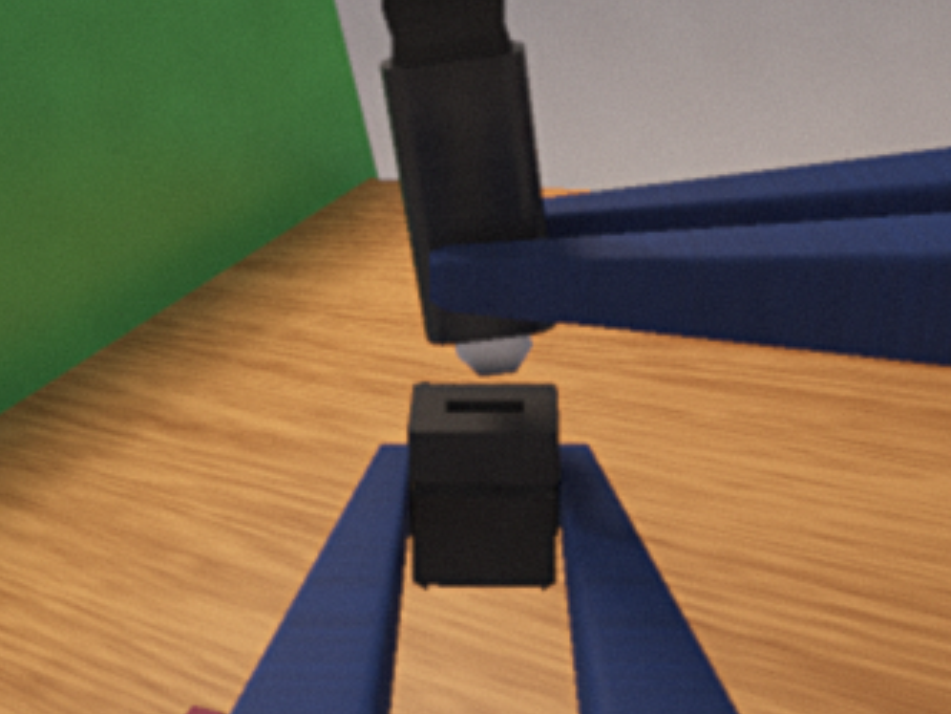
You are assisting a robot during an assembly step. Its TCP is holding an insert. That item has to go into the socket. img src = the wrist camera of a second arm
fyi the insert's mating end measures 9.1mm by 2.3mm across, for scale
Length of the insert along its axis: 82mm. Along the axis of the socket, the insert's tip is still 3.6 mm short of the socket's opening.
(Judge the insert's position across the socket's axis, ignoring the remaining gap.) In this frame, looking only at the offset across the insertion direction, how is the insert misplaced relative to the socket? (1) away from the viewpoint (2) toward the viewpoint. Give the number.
1

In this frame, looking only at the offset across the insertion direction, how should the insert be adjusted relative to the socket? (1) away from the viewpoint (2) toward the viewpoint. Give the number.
2

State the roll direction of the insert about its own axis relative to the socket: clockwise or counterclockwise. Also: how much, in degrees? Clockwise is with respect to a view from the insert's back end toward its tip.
2° counterclockwise

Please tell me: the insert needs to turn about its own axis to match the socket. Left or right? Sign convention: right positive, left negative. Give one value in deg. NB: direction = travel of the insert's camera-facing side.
-2

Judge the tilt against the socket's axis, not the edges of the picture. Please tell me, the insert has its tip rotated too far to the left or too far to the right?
Too far to the right.
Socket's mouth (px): (484,406)
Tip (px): (498,373)
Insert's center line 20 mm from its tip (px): (476,220)
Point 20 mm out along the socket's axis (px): (484,254)
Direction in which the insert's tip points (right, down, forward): [0.13, 0.91, 0.39]
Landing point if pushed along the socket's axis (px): (498,398)
